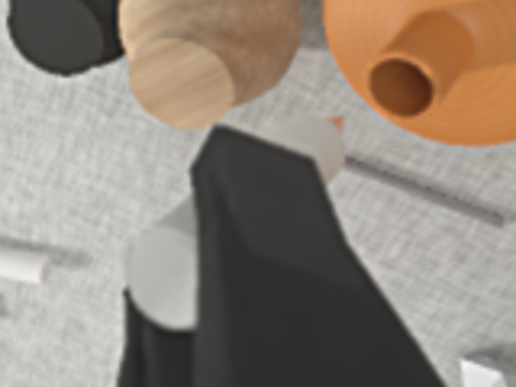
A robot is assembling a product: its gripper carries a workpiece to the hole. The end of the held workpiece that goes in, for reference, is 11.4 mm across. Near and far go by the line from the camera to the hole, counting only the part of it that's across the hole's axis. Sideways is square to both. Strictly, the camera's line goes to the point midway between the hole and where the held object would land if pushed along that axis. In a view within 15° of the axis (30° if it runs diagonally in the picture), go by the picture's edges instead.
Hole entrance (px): [400, 88]
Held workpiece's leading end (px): [339, 120]
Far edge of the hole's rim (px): [382, 108]
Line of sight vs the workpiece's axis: 20.6°
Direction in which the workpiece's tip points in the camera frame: [0.48, -0.19, 0.86]
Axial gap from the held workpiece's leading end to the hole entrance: 10.3 mm
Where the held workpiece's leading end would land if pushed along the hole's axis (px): [358, 99]

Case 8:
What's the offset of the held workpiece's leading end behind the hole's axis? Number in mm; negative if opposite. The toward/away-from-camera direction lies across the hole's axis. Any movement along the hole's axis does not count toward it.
9.8

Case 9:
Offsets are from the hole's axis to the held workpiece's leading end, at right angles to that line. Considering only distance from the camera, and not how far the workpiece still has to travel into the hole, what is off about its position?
It is too far from the camera

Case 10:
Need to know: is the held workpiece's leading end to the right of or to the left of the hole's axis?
Left

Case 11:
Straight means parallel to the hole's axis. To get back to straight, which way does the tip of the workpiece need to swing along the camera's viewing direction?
Toward the camera

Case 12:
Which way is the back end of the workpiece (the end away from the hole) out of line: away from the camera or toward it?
Toward it
